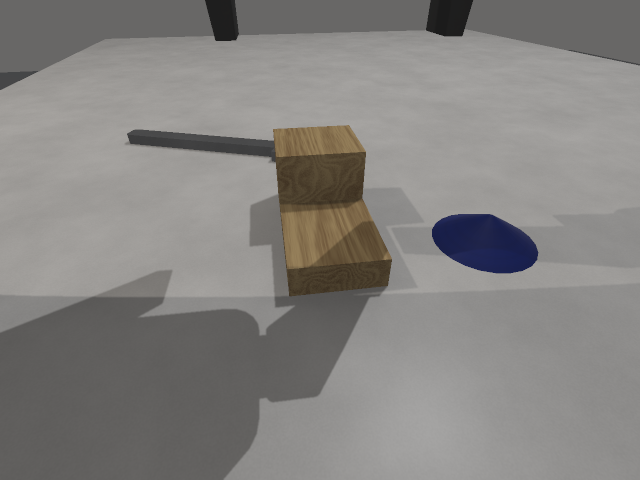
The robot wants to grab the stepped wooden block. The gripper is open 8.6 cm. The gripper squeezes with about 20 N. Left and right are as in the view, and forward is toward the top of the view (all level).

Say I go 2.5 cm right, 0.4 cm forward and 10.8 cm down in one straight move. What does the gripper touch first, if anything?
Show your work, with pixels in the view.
Path of the gripper's tip: [339, 35] to [373, 234]
Height above the table: 10.3 cm to -0.5 cm
After 5.9 cm, a finger hits the stepped wooden block at [278, 158].
Answer: The stepped wooden block
